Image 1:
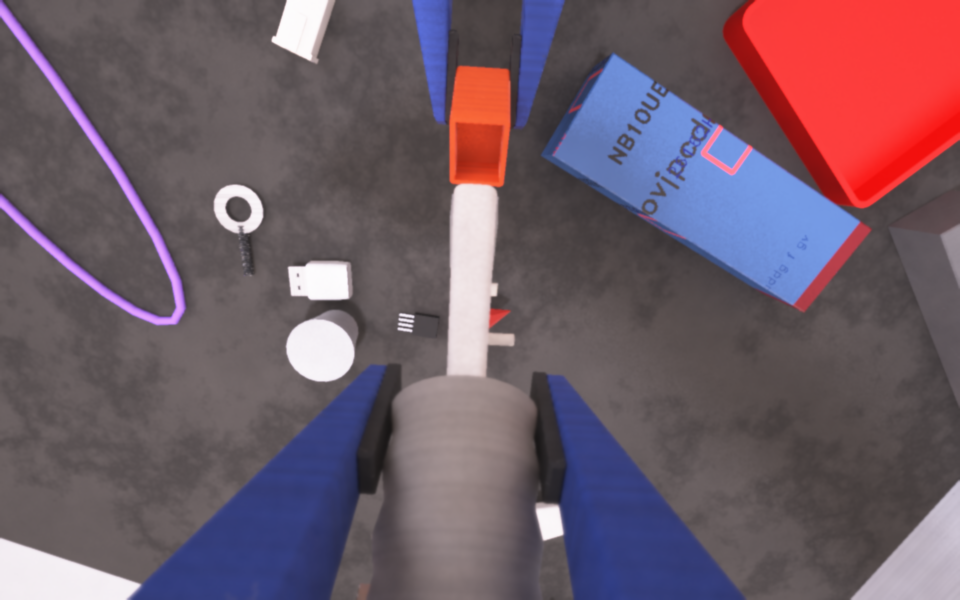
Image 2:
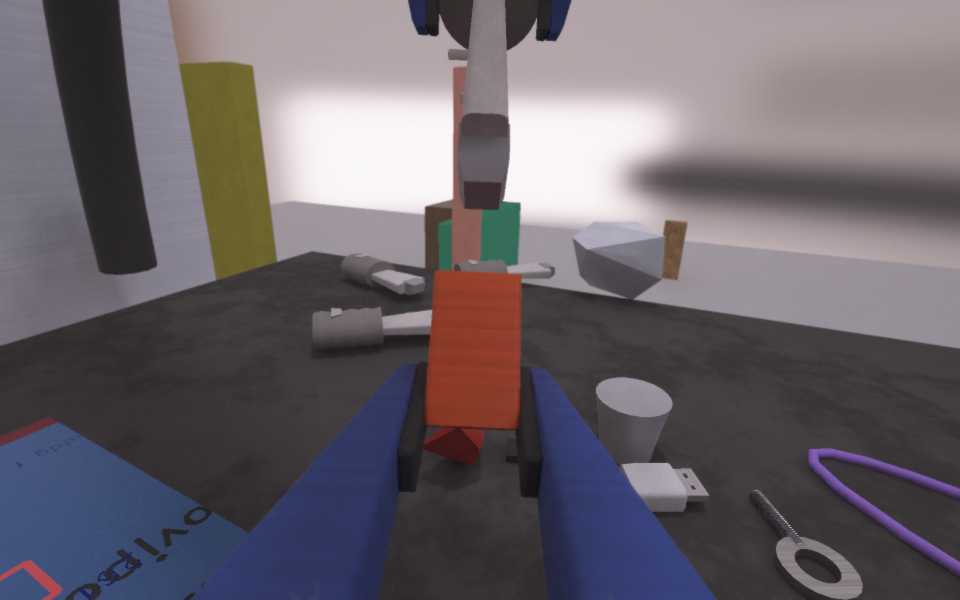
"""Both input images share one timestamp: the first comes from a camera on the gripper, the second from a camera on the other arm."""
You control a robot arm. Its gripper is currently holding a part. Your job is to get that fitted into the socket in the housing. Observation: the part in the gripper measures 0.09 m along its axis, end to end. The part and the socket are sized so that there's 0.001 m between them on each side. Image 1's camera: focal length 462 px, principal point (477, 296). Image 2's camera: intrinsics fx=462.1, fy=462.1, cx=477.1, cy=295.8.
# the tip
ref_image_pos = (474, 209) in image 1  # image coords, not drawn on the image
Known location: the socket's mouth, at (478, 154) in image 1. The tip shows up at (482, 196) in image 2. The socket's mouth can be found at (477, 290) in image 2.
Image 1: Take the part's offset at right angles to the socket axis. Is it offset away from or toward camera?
Away
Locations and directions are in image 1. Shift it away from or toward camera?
Toward
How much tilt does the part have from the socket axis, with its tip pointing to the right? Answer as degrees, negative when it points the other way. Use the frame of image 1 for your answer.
-1
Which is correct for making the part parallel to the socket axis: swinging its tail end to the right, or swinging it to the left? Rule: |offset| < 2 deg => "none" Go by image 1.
none
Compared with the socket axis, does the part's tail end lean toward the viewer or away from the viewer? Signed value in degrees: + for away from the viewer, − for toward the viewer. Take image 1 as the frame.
0
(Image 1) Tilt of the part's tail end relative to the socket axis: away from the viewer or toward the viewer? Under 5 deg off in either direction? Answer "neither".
neither
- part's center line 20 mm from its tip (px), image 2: (485, 110)
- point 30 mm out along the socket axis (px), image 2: (484, 146)
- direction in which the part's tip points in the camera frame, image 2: [-0.03, 0.96, -0.29]
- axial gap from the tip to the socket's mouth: 0.0193 m
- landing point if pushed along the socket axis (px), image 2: (477, 291)
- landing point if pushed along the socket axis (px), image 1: (477, 156)
